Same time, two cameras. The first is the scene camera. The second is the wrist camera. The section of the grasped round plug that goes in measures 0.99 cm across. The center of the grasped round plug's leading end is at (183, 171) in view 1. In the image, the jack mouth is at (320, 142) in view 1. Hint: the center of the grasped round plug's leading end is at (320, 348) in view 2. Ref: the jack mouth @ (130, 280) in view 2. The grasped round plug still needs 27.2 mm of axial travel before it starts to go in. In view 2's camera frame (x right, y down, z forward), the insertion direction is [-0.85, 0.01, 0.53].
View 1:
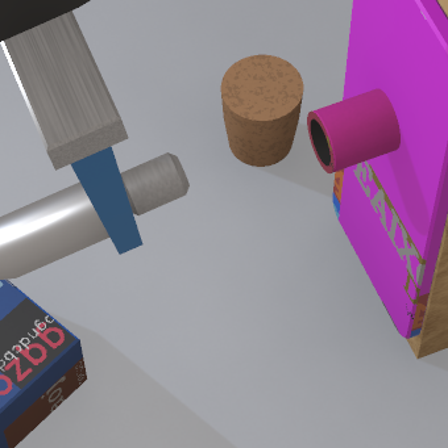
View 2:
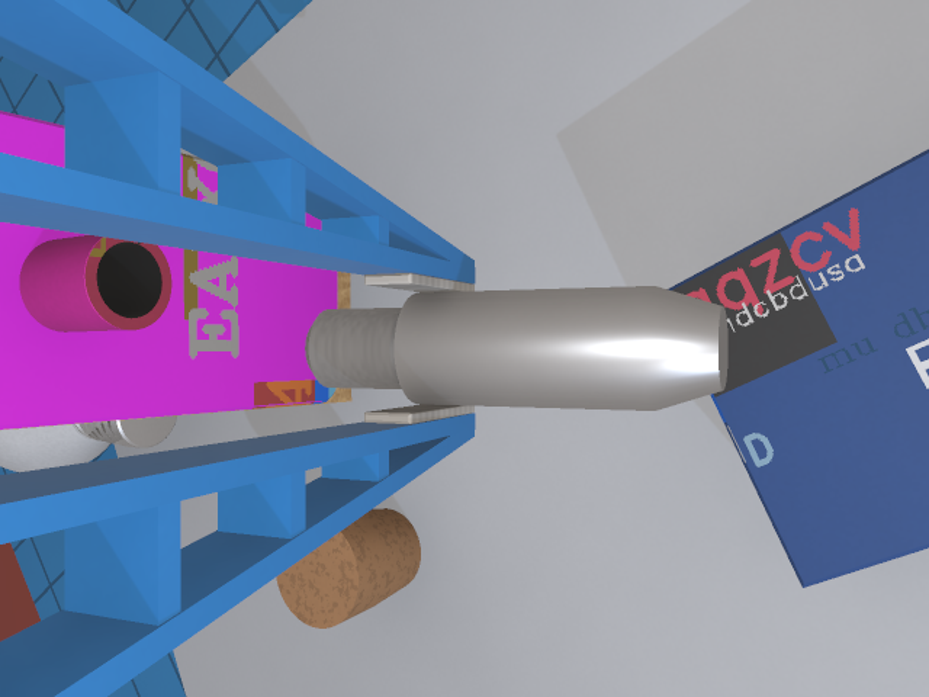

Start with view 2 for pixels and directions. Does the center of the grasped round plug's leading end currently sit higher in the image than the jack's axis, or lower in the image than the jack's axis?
lower

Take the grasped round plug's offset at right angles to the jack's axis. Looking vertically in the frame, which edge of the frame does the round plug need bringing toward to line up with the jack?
The top edge

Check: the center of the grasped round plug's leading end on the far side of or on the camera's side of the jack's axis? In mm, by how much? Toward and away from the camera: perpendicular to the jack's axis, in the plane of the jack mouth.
far side, 7 mm

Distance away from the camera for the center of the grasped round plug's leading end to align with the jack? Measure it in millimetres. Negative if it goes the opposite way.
-7

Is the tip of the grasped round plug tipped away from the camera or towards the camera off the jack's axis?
towards

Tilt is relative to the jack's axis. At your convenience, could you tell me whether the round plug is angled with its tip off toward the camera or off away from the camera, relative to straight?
Toward

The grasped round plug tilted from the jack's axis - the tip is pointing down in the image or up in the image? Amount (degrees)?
up, 1 degree

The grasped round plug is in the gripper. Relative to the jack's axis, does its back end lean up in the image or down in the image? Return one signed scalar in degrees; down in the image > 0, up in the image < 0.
1
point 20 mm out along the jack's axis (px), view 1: (231, 173)
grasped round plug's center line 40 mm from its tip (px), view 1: (11, 246)
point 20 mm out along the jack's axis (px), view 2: (234, 271)
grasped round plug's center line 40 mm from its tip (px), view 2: (637, 348)
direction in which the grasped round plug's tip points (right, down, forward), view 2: [-0.92, 0.00, 0.40]
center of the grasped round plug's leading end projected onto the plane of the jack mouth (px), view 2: (176, 350)
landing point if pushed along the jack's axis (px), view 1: (300, 129)
